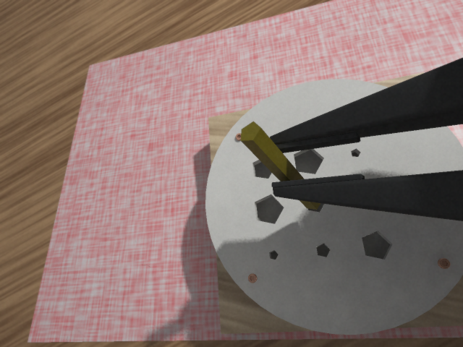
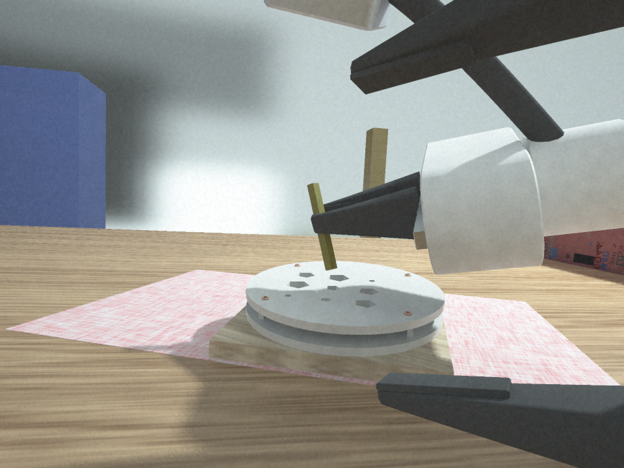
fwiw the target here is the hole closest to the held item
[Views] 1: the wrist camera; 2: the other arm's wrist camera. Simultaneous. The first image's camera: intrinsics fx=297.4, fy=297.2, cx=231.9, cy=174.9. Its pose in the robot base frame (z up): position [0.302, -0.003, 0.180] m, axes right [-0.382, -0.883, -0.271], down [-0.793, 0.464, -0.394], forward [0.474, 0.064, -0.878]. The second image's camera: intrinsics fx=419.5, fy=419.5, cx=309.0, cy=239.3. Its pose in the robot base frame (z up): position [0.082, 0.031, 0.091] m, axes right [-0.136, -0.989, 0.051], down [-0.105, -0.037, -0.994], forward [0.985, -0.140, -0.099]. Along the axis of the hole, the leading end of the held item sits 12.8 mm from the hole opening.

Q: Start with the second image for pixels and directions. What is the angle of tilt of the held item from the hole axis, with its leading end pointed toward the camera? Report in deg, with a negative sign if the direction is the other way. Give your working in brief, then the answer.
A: If it were straight, the held item would be seen about 74° from end-on
It's seen about 92° from end-on
Its back end leans 92 - 74 = 18° away from the camera, so its leading end points toward the camera
=> +18

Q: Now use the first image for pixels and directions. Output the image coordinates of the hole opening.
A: (315, 203)

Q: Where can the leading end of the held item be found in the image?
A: (313, 202)

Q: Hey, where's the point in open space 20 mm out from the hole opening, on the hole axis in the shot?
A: (314, 194)

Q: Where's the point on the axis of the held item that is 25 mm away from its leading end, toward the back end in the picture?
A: (290, 177)

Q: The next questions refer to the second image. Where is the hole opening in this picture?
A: (332, 287)

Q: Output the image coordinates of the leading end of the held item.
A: (331, 269)

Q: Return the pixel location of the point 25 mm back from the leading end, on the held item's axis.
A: (323, 231)

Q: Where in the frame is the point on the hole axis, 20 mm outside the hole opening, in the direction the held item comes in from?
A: (333, 258)

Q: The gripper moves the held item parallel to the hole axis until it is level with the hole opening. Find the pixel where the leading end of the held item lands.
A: (330, 288)

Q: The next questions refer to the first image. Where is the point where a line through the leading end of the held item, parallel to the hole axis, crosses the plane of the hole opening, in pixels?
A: (313, 207)

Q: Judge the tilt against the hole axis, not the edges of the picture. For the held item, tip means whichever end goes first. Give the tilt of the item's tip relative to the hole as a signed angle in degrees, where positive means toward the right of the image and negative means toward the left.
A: +18°

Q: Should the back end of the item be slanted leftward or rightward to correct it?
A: It should be slanted rightward.
